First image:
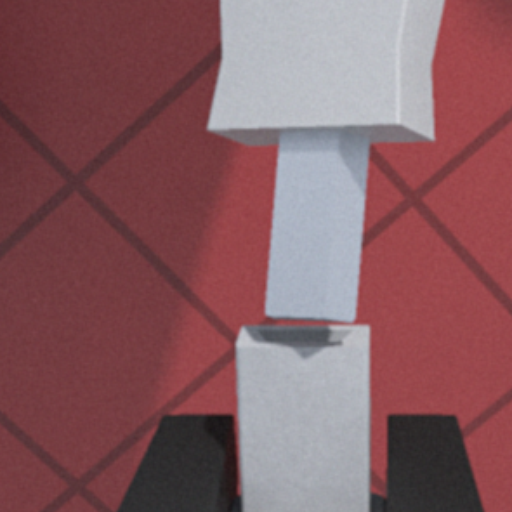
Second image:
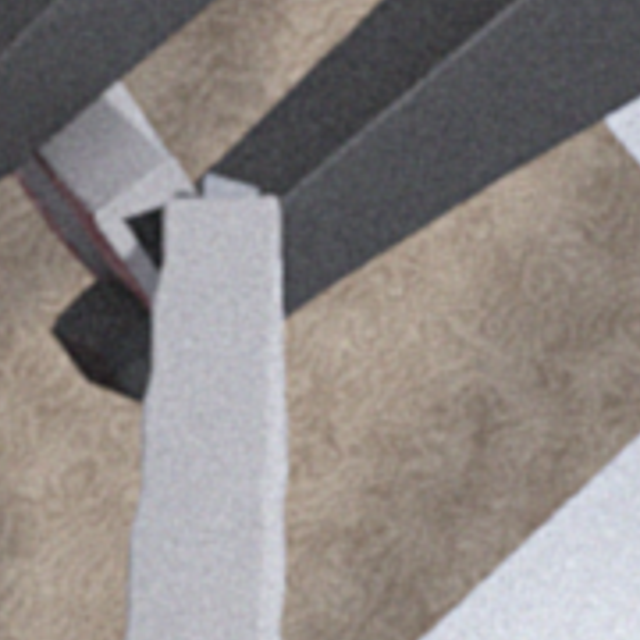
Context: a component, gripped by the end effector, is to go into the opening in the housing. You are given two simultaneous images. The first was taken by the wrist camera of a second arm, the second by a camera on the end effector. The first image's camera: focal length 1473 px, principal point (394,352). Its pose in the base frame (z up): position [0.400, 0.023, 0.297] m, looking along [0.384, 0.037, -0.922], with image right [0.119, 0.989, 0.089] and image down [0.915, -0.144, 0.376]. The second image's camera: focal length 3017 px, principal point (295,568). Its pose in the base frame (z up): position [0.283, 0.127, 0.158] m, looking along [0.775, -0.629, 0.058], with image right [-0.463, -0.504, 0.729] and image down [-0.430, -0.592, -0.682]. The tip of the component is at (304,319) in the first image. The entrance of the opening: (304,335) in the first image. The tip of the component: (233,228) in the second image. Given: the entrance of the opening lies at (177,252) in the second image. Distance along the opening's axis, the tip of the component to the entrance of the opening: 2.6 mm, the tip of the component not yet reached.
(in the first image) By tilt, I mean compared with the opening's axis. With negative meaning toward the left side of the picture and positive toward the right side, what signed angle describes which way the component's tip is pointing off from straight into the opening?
-6°
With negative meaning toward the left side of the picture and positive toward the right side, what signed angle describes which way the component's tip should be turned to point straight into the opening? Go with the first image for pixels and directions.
+6°
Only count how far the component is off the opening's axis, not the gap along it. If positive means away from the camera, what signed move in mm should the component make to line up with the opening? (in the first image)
+3.7 mm
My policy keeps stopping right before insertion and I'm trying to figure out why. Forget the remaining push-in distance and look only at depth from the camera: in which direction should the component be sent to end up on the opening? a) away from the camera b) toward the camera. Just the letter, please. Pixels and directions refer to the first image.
a
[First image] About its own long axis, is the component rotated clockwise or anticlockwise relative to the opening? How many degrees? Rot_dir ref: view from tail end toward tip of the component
clockwise, 28 degrees
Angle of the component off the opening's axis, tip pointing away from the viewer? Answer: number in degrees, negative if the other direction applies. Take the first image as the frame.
-21
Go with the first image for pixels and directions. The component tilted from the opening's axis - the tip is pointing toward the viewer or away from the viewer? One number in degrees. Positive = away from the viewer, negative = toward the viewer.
-21
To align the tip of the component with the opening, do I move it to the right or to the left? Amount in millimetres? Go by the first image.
0.0 mm
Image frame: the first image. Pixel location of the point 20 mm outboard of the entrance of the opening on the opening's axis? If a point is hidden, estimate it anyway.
(299,104)
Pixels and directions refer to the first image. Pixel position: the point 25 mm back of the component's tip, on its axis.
(328,25)
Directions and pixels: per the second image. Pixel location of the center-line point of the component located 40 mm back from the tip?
(214,555)
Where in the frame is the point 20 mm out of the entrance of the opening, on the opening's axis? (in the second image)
(281,356)
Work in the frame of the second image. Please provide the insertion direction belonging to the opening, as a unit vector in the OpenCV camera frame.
[-0.34, -0.40, 0.85]
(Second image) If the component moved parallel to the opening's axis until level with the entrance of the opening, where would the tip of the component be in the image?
(220,215)
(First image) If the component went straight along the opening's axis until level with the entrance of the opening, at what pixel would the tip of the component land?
(304,348)
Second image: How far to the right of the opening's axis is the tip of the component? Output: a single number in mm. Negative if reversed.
3.0
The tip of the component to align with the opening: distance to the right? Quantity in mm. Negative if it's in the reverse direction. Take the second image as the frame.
-3.0
